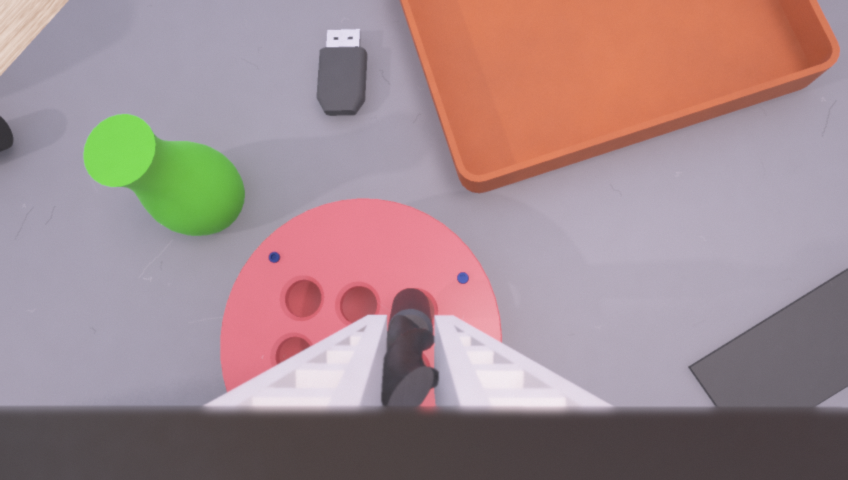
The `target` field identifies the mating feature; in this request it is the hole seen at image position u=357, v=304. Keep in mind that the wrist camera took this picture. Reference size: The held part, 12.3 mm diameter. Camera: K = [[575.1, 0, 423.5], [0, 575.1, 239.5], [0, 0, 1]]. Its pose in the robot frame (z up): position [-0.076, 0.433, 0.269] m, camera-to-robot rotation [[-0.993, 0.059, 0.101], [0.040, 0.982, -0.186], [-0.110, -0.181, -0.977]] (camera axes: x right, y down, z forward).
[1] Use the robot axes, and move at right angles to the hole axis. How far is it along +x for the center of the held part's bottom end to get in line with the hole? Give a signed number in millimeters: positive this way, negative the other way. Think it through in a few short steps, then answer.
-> Move right ≈ -19.7 mm, along [-1.00, 0.04, 0.00]
Move toward the bottom of the picture ≈ -1.1 mm, along [0.04, 1.00, 0.00]
x: -19.7 × -1.0 + -1.1 × 0.04 = 19.7 mm
So: 19.7
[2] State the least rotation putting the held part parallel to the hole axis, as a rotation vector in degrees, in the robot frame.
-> [15, 7, 0]
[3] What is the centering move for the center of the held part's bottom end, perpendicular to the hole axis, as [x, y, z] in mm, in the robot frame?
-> [19.7, -1.8, 0.0]
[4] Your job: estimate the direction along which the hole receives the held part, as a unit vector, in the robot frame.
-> [0.00, 0.00, -1.00]
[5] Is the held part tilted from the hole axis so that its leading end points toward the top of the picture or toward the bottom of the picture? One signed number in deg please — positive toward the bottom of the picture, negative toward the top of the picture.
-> -14
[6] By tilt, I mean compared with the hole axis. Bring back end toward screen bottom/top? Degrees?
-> Toward screen top, 14°
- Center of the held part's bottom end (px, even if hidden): (410, 305)
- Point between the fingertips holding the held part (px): (410, 352)
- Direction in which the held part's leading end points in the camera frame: [-0.02, -0.07, 1.00]
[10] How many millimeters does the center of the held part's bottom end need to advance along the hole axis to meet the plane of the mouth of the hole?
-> Can't tell exactly from nearly end-on: probably 0 to 12 mm. A side view would help.
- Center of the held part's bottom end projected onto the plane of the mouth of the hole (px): (413, 307)
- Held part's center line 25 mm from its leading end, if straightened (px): (399, 299)
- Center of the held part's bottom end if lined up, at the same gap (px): (352, 302)
